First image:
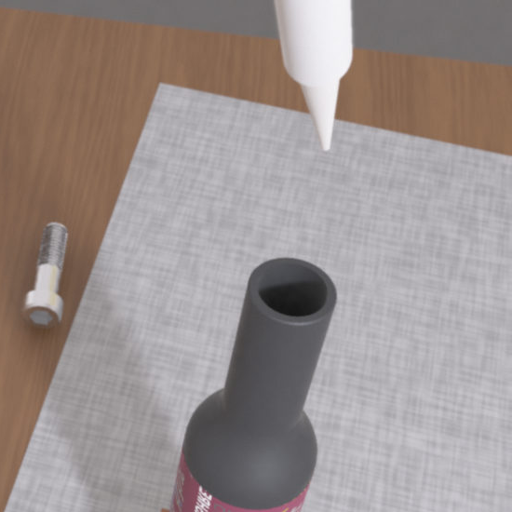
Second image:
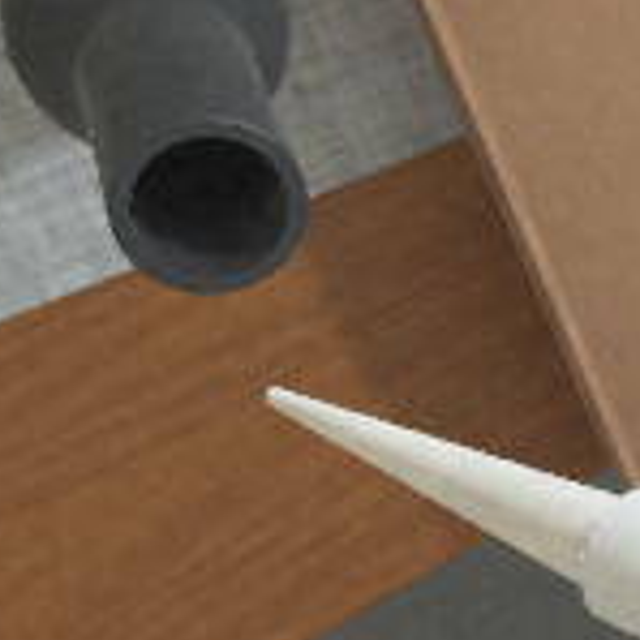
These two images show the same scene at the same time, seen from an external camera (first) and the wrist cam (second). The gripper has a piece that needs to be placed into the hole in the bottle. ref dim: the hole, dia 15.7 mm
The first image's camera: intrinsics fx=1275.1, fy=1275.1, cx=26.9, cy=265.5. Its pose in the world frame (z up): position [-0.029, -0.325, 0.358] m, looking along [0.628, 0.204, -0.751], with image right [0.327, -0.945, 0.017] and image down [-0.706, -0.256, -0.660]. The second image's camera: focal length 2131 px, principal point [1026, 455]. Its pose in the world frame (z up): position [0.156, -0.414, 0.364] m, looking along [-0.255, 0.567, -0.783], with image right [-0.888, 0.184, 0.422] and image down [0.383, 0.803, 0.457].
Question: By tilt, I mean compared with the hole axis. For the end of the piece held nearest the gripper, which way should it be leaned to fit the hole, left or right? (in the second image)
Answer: left
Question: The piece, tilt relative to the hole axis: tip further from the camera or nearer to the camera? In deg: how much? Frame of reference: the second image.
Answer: Nearer, 4°
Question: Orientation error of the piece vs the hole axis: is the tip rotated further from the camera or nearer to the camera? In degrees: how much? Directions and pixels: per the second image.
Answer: Nearer, 4°
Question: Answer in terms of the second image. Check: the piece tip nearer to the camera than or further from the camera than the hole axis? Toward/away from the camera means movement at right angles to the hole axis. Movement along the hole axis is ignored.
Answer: Further
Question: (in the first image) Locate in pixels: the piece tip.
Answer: [325, 146]
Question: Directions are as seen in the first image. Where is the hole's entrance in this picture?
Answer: [292, 289]
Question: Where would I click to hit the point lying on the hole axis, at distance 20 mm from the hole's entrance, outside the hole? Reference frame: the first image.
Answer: [308, 228]
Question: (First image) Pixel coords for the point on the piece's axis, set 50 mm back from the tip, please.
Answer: [316, 39]
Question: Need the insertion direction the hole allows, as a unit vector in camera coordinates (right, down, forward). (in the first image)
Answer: [-0.02, 0.66, 0.75]
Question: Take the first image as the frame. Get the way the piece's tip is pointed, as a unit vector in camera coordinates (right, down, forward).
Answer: [0.25, 0.26, 0.93]
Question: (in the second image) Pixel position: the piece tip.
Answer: [273, 395]
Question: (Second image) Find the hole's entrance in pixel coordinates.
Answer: [210, 208]
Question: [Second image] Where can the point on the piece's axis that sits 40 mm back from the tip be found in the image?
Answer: [597, 539]
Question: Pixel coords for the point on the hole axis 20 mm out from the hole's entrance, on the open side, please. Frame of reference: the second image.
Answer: [236, 283]
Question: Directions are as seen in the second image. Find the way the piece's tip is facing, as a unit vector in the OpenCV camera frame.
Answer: [-0.82, -0.30, 0.49]
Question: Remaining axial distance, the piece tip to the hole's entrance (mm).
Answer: 43.0 mm
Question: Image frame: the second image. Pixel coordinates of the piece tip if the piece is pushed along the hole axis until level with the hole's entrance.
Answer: [213, 216]
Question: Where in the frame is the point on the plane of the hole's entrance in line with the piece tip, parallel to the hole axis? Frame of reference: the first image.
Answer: [288, 287]
